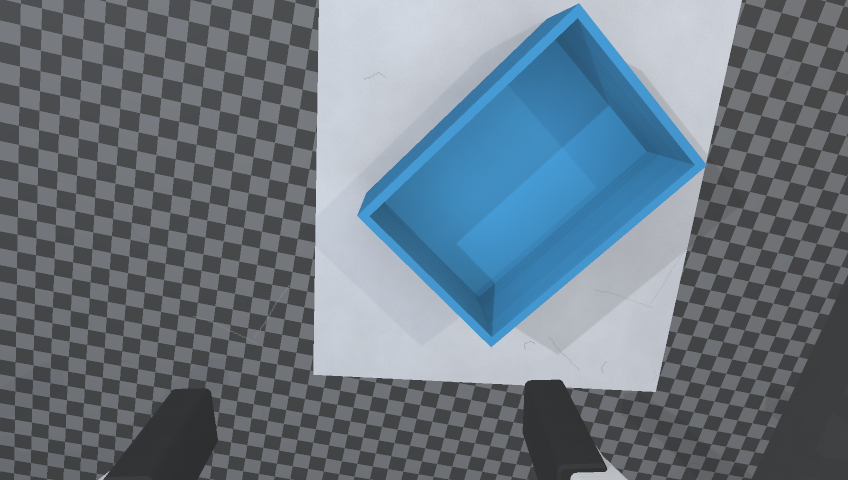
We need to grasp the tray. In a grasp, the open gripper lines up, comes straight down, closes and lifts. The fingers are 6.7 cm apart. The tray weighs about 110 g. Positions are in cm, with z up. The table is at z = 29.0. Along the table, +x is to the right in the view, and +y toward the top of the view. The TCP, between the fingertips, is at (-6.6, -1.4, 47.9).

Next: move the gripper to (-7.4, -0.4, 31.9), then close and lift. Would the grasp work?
Yes.

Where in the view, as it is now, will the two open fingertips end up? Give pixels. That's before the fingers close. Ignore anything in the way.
(310, 208) and (444, 206)

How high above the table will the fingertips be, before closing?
2.9 cm
